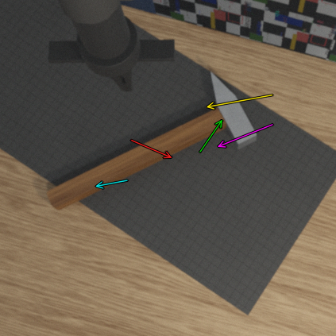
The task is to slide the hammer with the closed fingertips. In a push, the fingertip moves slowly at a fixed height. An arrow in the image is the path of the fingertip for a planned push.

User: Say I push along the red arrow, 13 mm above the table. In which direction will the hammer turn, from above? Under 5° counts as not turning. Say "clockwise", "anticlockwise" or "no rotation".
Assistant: anticlockwise
